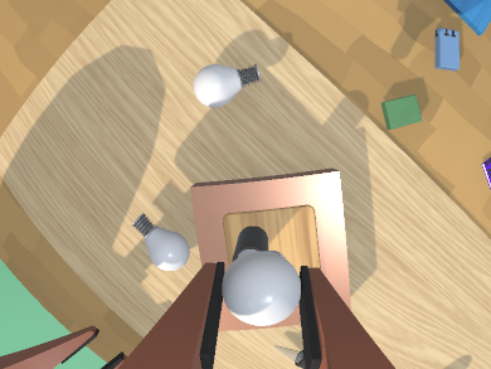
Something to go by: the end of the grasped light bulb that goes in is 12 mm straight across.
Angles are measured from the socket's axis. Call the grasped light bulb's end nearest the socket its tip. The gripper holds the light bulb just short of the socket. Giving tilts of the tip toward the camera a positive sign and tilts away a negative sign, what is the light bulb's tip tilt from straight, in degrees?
-3°

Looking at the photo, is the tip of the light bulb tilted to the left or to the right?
To the right.

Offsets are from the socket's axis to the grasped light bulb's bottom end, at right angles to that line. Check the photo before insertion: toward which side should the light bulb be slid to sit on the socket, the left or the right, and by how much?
The left, 9.4 mm

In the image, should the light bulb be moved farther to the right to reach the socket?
No

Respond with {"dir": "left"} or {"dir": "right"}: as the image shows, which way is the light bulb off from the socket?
{"dir": "right"}

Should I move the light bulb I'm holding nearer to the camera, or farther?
I should move it farther.

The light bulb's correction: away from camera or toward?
Away from the camera.
